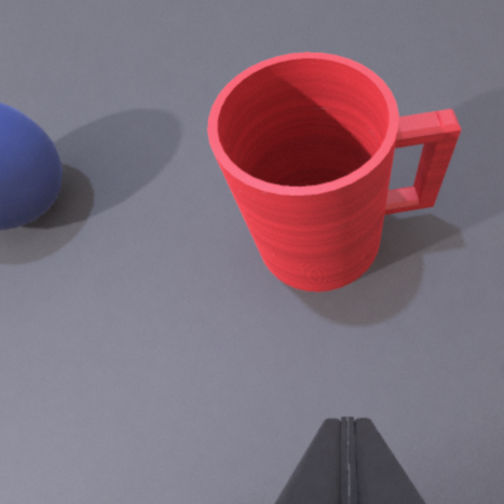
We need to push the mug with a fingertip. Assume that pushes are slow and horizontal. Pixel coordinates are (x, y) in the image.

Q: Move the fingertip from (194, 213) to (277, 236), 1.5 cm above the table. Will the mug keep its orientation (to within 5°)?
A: No
